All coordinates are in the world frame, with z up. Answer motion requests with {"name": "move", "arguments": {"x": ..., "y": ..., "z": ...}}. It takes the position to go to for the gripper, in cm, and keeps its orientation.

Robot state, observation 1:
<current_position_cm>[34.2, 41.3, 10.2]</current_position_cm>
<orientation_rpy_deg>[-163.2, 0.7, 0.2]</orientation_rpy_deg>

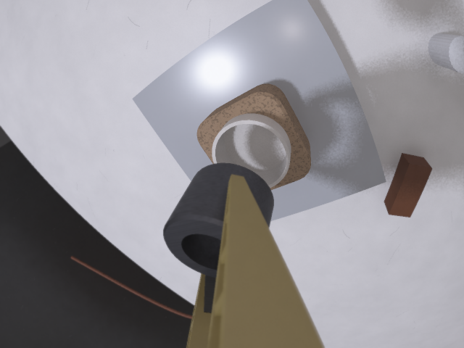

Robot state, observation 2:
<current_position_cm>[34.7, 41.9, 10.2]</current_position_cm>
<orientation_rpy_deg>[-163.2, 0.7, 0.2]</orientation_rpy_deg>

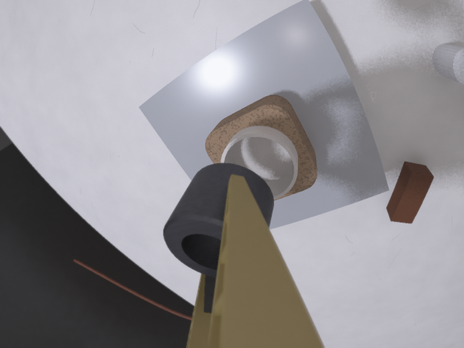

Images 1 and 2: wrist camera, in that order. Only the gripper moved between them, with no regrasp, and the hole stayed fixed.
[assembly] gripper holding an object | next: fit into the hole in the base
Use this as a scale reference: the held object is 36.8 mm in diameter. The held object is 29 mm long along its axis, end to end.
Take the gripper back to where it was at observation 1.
{"name": "move", "arguments": {"x": 34.2, "y": 41.3, "z": 10.2}}

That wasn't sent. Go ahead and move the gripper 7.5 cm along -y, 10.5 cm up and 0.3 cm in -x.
{"name": "move", "arguments": {"x": 34.4, "y": 34.4, "z": 20.7}}
